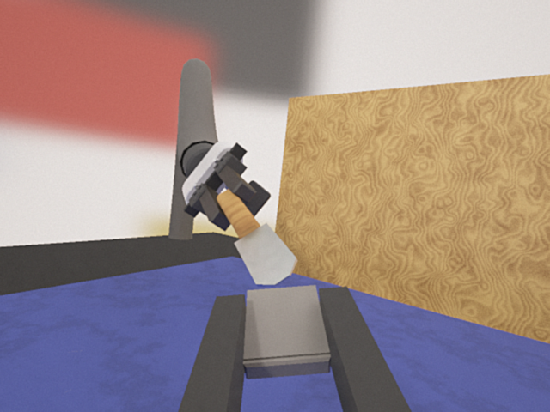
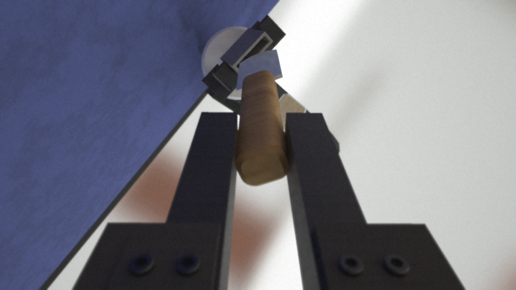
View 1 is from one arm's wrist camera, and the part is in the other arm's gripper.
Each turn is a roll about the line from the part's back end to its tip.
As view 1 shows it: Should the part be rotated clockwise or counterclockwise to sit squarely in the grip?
Counterclockwise

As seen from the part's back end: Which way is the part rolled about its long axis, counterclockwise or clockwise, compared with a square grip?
Counterclockwise

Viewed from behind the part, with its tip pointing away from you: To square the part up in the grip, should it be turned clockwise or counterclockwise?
Clockwise
